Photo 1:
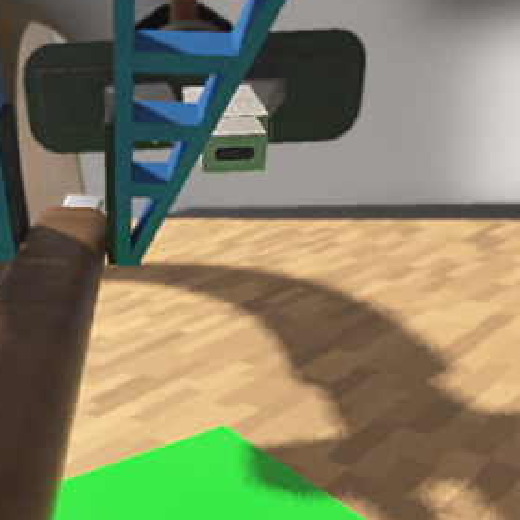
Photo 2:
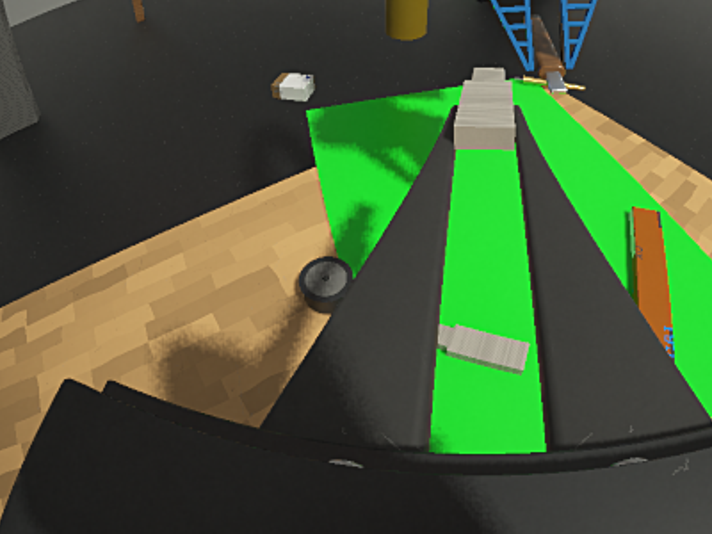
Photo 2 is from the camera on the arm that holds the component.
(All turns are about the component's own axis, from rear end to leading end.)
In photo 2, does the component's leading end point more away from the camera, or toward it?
away
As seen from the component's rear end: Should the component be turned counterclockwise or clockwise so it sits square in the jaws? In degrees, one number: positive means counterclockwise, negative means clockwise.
0
